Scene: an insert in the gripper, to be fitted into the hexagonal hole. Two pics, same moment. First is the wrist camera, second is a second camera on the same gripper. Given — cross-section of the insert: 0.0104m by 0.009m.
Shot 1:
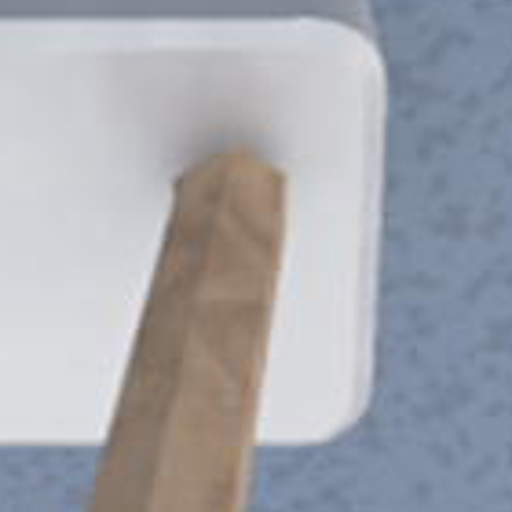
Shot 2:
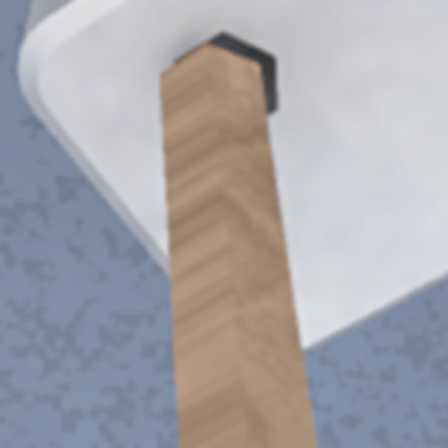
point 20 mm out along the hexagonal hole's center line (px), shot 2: (230, 195)
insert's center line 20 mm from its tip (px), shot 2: (225, 228)
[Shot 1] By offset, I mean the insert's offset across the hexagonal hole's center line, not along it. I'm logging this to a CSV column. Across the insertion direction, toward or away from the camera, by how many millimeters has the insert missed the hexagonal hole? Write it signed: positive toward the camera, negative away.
1.2
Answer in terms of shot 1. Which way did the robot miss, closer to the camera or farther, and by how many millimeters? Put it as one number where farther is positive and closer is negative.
-1.2 mm
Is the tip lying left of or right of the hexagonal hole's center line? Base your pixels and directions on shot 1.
right
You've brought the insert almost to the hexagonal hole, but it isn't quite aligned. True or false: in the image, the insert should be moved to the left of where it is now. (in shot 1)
True
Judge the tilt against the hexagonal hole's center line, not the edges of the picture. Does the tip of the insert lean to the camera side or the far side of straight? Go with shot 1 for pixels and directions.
It leans to the far side, by 2°.
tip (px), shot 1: (234, 198)
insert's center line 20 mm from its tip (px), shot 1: (208, 316)
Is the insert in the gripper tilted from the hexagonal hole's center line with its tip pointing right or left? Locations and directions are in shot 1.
right
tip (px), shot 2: (211, 91)
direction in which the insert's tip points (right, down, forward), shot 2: [-0.09, -0.68, 0.72]
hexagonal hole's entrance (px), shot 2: (226, 86)
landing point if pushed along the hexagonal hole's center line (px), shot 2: (211, 88)
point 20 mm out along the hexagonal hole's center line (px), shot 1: (234, 332)
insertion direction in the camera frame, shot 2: [-0.05, -0.59, 0.81]
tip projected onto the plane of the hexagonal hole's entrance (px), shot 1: (234, 194)
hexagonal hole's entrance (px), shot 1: (226, 206)
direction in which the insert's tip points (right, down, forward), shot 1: [0.14, -0.38, 0.91]
